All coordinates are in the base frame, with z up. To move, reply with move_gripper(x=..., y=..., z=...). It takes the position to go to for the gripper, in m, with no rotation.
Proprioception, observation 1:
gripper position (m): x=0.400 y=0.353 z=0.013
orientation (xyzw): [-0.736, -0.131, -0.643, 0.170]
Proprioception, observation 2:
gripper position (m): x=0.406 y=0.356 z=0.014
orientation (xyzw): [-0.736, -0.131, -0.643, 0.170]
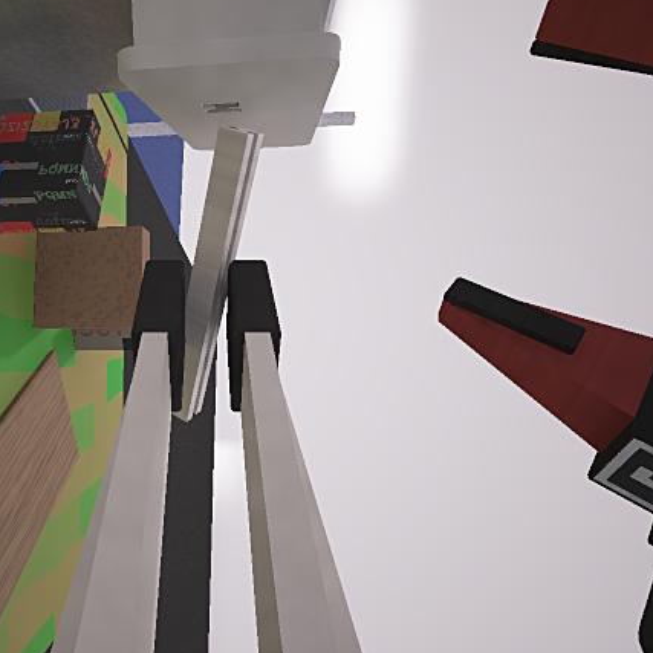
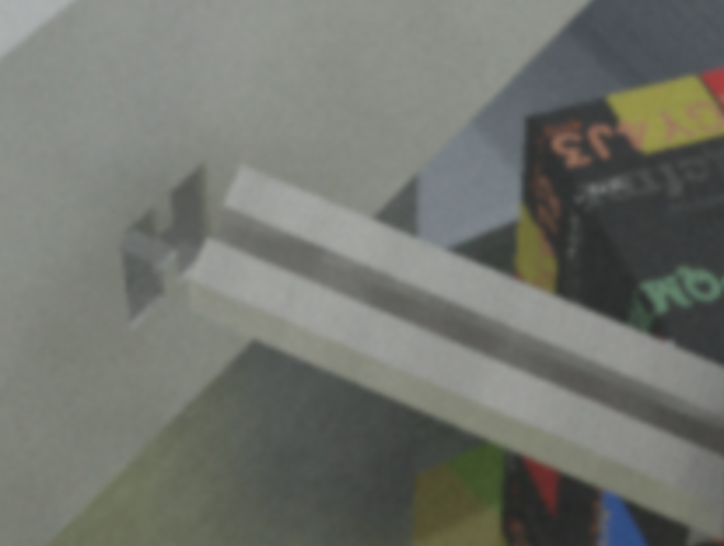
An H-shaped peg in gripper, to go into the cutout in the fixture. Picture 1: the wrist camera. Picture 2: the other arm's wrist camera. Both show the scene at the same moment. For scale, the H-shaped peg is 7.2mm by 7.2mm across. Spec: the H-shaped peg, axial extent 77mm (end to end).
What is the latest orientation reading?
[-0.736, -0.131, -0.643, 0.170]
